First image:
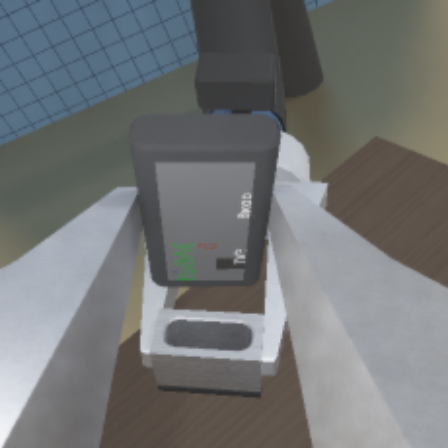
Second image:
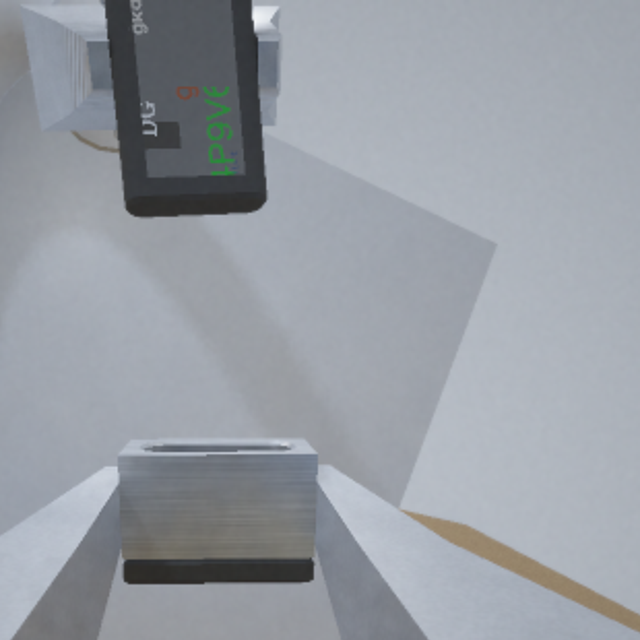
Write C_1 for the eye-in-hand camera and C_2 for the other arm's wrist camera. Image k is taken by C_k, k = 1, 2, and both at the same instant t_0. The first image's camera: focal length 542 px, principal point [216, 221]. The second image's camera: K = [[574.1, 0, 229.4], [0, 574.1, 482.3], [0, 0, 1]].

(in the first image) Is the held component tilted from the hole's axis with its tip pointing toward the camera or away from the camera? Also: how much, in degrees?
Away, 9 deg
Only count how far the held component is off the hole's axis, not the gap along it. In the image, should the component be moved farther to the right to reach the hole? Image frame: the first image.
No
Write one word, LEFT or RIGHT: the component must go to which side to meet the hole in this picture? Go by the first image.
LEFT
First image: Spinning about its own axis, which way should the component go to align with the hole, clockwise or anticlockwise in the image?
It should go clockwise.
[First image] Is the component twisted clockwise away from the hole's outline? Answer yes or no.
No
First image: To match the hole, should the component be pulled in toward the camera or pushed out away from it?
Pushed out
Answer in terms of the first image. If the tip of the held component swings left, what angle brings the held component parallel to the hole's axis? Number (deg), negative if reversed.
-3
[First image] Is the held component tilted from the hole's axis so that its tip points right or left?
Left
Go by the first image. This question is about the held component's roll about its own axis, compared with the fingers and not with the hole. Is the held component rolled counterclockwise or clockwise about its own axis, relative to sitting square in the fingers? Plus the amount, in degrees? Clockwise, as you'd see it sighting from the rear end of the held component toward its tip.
0 deg
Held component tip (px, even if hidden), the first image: [205, 272]
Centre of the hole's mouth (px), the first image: [207, 333]
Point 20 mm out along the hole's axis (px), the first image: [204, 304]
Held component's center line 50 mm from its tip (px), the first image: [205, 165]
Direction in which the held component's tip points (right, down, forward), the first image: [-0.01, 0.60, 0.80]
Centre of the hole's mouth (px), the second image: [218, 446]
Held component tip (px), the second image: [197, 208]
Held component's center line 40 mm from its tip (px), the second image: [181, 33]
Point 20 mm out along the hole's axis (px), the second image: [217, 362]
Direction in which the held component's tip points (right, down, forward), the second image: [0.09, 0.99, 0.10]
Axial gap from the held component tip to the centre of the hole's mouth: 57 mm
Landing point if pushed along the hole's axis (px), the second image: [200, 437]
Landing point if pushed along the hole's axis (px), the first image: [215, 365]
